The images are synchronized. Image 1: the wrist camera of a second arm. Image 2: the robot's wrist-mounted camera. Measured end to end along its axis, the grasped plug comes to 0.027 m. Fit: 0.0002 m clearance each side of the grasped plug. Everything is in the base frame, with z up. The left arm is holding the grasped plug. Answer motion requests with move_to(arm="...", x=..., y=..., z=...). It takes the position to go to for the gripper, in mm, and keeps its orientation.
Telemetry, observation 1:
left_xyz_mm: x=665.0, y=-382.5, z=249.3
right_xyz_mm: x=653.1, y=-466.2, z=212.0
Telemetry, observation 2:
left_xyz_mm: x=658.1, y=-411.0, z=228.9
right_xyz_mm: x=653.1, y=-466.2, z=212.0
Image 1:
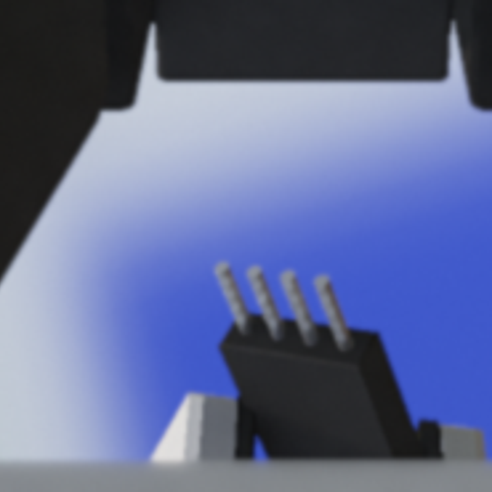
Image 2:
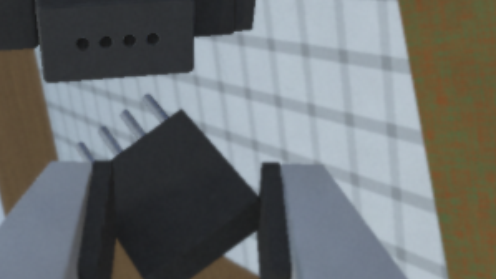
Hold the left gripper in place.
move_to(arm="left", x=658.1, y=-411.0, z=228.9)
